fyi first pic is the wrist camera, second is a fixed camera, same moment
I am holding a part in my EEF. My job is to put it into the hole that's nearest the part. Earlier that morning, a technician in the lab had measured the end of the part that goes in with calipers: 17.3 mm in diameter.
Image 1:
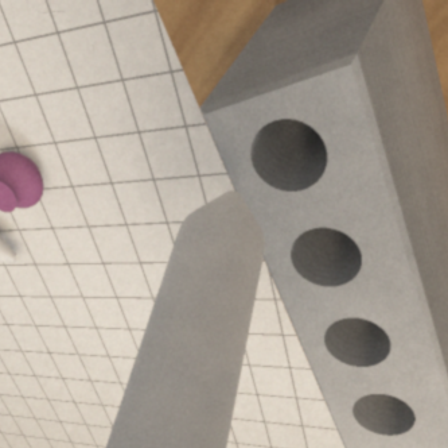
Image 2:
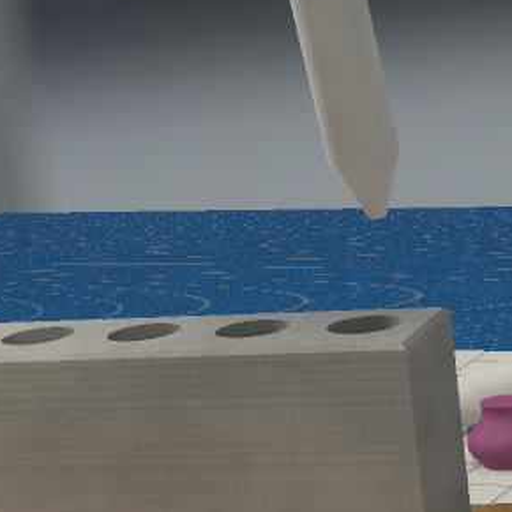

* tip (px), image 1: (232,199)
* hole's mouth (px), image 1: (288,156)
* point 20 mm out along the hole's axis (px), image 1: (262,203)
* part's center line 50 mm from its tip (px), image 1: (188,366)
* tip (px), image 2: (377,216)
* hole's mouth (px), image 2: (364,324)
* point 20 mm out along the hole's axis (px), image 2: (355,244)
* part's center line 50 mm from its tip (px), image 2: (332,15)
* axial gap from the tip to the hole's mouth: 25.9 mm
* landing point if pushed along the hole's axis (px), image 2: (389,320)
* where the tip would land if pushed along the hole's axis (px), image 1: (268,138)

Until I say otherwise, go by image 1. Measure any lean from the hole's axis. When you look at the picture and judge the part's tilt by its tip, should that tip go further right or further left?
The tip should go further right.

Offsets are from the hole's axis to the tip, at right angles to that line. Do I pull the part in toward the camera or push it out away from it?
Push it out away from the camera, 1.4 mm.

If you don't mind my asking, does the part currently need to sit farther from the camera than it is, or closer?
farther

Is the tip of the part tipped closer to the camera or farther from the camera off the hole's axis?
farther

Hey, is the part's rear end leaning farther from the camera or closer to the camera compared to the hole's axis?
closer

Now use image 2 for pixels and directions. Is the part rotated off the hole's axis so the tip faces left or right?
right

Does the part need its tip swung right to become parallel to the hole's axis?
no
